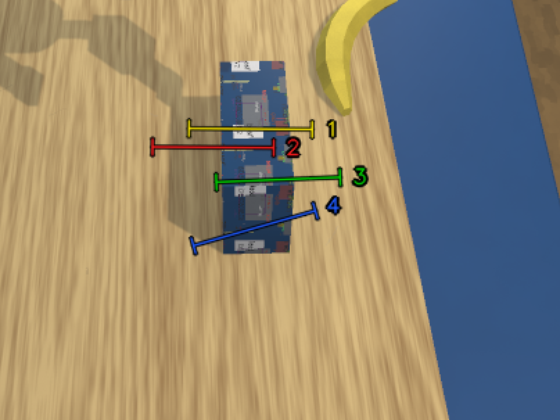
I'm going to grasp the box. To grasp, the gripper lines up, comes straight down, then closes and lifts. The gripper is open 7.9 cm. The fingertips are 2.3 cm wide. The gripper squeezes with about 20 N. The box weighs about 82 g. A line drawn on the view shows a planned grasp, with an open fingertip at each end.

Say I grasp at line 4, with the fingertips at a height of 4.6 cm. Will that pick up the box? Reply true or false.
false
